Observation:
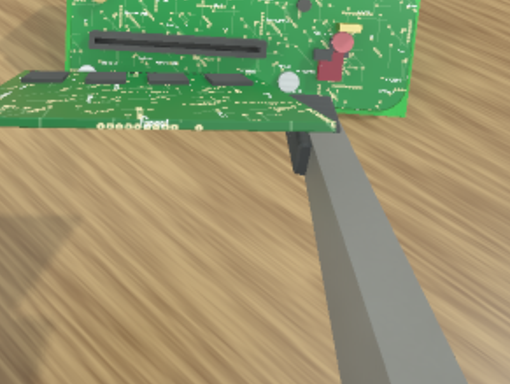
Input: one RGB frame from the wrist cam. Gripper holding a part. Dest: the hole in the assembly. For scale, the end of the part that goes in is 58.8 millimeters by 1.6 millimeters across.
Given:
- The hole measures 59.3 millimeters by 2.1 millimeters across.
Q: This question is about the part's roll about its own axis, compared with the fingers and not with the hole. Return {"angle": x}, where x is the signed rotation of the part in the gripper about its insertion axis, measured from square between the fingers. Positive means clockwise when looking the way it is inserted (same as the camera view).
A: {"angle": -1.9}
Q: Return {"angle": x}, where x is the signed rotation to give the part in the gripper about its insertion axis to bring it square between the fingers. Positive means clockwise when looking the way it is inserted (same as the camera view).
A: {"angle": 1.9}
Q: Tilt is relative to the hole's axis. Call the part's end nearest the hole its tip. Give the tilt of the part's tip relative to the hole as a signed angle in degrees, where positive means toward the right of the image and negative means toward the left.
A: -5.2°
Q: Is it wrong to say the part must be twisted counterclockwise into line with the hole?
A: Yes
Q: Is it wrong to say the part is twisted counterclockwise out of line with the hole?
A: No
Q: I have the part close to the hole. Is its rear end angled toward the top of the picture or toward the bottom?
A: Top
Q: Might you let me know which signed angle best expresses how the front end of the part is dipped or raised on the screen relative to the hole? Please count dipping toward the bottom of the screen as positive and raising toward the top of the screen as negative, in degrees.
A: +3.1°
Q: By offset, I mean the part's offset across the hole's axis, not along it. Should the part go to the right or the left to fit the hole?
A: It should go to the right.
